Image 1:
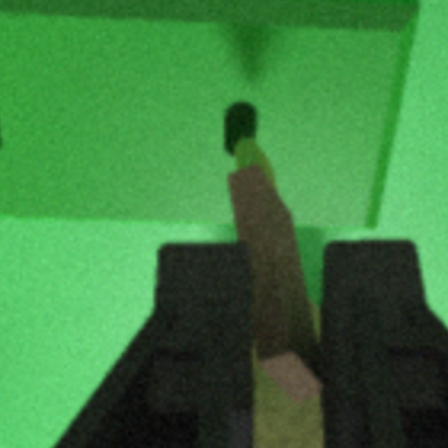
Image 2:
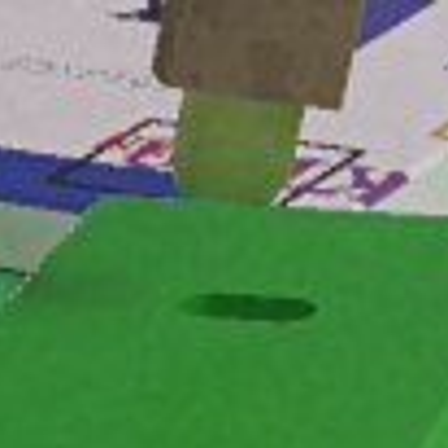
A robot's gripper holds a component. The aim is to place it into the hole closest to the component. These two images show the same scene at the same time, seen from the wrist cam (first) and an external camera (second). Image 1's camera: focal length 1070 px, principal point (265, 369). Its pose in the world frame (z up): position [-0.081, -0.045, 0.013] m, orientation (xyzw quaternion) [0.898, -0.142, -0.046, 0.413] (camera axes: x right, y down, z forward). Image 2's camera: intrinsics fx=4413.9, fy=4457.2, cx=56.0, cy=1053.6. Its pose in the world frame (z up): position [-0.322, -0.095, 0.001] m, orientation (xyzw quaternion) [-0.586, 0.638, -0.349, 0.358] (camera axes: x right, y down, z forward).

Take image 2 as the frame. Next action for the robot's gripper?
Tilt the component's tail end 13.2° left and 3.9° toward the camera, pivoting on its tip. Turn it 27.4° clockwise, as seen from its tail end. Move the component 1.0 mm right and 1.4 mm toward the camera. Then guide it straight in.

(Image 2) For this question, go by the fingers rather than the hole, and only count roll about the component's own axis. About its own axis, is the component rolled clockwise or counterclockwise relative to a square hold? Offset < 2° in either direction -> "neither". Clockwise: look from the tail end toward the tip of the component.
counterclockwise
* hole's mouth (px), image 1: (240, 130)
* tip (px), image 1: (252, 152)
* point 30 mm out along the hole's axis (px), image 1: (246, 332)
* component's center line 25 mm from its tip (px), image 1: (290, 358)
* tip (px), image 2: (224, 196)
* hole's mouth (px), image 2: (247, 307)
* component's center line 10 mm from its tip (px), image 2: (263, 7)
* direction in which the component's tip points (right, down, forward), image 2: [-0.18, 0.88, 0.44]
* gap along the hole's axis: 5.6 mm
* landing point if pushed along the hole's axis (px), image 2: (227, 298)
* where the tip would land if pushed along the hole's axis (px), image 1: (250, 119)

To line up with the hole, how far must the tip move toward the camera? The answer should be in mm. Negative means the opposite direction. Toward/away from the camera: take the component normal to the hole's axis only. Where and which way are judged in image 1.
-1.3

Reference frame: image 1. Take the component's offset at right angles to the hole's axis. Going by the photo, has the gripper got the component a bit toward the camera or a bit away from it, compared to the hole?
A bit toward the camera, 1.3 mm.
